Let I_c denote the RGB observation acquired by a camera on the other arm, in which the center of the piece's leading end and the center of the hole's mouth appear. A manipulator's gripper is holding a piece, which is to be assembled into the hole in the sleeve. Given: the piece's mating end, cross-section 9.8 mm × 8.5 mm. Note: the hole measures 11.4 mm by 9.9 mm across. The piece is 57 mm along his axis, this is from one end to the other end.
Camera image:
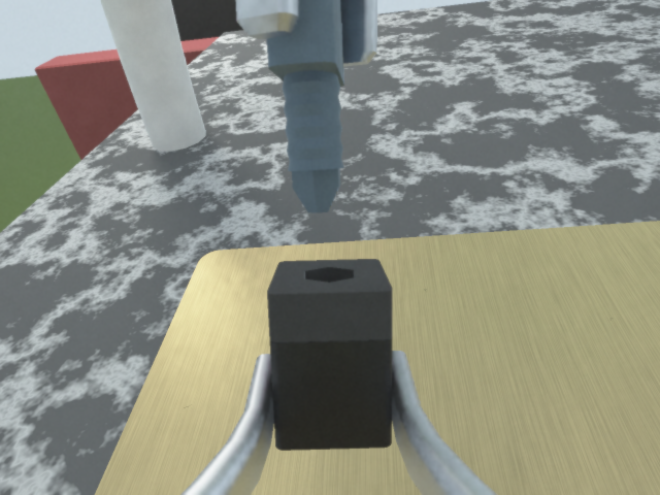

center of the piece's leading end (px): x=318, y=211
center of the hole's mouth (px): x=329, y=274
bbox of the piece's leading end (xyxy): [308, 210, 328, 213]
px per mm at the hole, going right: 5.0
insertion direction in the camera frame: [0.02, 0.98, 0.21]
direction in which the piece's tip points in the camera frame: [0.05, 0.98, 0.18]
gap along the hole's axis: 12.7 mm
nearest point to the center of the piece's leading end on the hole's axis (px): x=327, y=210
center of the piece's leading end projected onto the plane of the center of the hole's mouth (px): x=320, y=276
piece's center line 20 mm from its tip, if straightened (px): x=315, y=101
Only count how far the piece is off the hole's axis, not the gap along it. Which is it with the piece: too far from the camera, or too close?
Too close to the camera, 1.4 mm.
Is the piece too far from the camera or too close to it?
Too close to the camera, by 1.4 mm.
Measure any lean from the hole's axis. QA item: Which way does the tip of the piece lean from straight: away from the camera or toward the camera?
The tip leans 2° toward the camera.
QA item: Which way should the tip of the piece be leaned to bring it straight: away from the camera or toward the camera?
The tip should be leaned 2° away from the camera.
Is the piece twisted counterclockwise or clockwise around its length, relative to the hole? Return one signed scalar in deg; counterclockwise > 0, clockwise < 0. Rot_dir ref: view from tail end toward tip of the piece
-6
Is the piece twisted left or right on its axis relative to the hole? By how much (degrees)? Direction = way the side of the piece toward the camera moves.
left, 6 degrees
